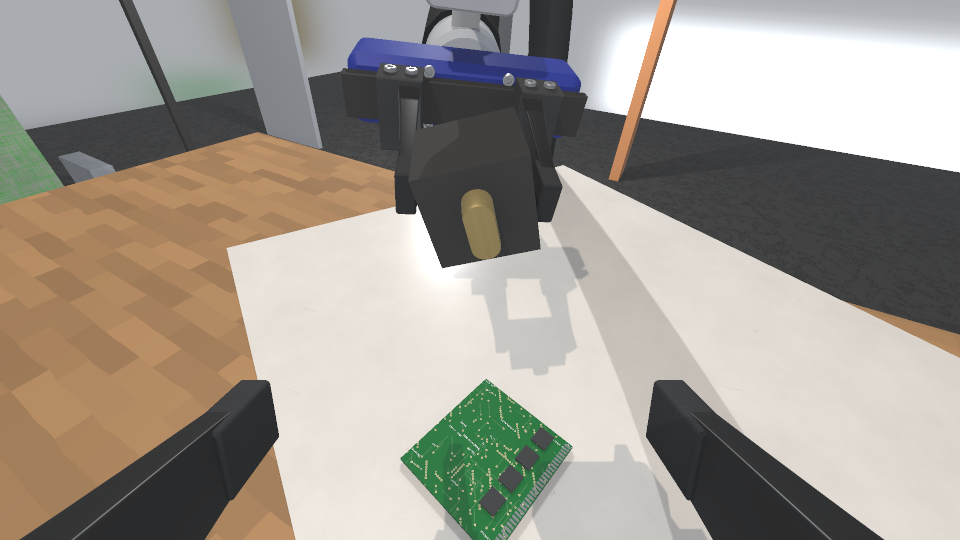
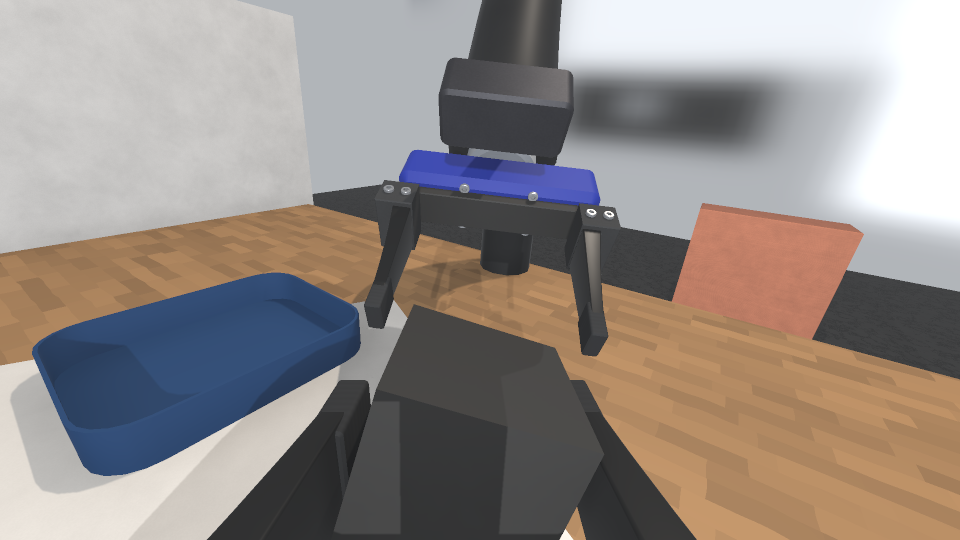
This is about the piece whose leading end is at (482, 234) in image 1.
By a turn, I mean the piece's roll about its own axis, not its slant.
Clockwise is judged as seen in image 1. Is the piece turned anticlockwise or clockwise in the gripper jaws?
anticlockwise
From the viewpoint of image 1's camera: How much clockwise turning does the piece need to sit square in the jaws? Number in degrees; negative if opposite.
+18
